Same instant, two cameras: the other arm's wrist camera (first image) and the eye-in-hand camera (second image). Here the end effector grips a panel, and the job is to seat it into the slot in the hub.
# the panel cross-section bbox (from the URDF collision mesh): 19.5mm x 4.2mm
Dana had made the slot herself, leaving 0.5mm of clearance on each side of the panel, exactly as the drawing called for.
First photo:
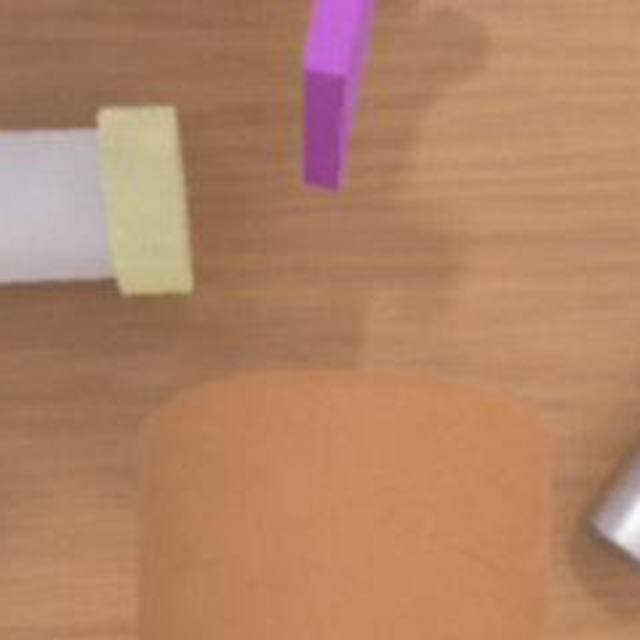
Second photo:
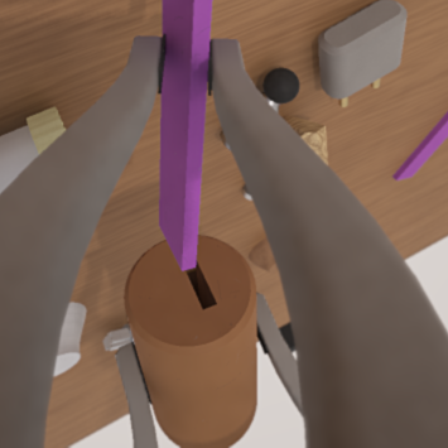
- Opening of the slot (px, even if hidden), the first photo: (378, 430)
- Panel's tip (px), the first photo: (321, 134)
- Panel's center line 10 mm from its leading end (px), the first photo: (338, 44)
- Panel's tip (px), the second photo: (176, 245)
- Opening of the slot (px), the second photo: (198, 281)
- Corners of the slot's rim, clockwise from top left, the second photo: (181, 260), (194, 255), (217, 304), (202, 310)
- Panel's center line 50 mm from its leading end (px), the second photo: (181, 99)
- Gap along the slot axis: 29 mm
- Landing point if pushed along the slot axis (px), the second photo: (185, 301)
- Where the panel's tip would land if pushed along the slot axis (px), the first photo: (315, 416)
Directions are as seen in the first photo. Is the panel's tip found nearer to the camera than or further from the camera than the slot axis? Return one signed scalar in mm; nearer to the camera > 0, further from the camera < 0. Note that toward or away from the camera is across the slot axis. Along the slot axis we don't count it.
5
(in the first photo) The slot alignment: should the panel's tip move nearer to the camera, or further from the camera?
Further
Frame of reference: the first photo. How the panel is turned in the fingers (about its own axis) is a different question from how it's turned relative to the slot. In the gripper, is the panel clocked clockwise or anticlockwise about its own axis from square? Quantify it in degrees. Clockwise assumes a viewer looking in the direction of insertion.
Anticlockwise, 22.7°
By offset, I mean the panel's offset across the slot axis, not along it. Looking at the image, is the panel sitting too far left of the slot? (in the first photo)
Yes
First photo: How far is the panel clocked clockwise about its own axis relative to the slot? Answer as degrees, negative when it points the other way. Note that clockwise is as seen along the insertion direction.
-1.4
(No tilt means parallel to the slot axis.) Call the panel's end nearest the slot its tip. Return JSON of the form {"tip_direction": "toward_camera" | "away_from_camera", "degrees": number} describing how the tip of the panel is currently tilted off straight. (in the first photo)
{"tip_direction": "toward_camera", "degrees": 5.1}
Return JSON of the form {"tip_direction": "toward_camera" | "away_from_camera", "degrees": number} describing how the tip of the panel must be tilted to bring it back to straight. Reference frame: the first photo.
{"tip_direction": "away_from_camera", "degrees": 5.1}
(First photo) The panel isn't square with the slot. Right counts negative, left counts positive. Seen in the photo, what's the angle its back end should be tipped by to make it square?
9.4°
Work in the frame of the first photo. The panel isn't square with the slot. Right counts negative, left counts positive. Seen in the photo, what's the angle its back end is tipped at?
-9.4°
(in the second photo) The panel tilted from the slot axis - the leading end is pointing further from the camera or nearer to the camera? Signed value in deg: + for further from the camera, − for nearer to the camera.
-7.3
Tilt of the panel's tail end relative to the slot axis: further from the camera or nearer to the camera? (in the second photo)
Further
